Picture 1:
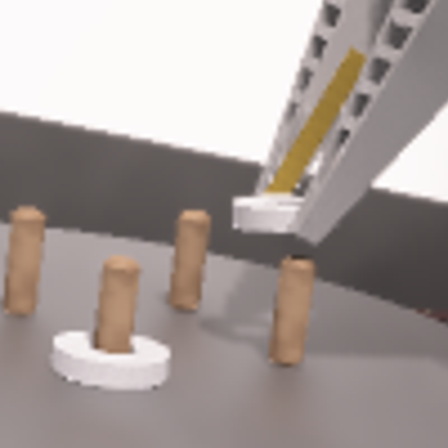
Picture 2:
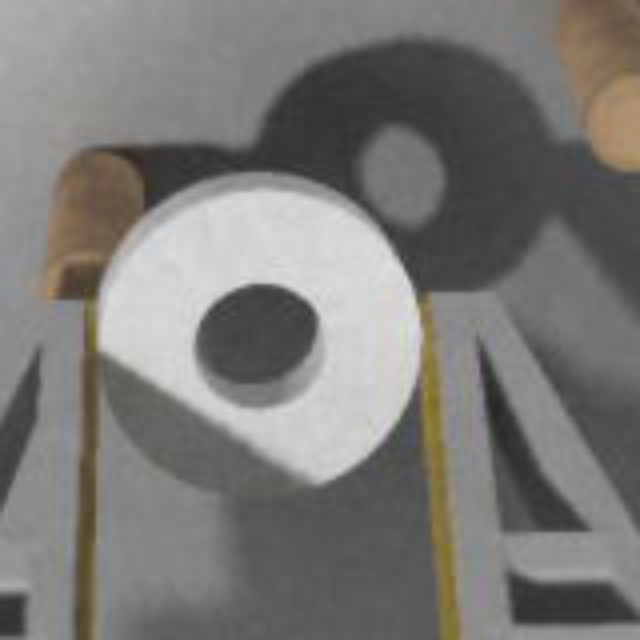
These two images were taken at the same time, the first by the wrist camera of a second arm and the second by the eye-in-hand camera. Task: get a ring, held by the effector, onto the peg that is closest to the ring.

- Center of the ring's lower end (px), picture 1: (285, 225)
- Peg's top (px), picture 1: (299, 257)
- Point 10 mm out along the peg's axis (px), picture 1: (307, 203)
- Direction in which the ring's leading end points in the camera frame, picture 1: [-0.03, 0.98, 0.19]
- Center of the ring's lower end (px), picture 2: (253, 323)
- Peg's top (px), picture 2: (88, 305)
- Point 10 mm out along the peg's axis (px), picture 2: (81, 375)
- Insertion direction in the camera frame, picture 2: [-0.01, -0.41, 0.91]
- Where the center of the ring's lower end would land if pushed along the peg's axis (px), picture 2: (252, 300)
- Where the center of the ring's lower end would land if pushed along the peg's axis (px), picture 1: (282, 244)
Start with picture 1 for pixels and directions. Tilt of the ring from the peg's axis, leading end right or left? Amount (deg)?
Right, 7°
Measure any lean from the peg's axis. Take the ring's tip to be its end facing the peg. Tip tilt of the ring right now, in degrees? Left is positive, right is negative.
-7°
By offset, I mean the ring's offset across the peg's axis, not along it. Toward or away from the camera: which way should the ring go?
Toward the camera
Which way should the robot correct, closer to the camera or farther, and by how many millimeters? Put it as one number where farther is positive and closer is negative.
-9.8 mm
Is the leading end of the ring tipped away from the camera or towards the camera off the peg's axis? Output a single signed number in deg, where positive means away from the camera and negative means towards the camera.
-2
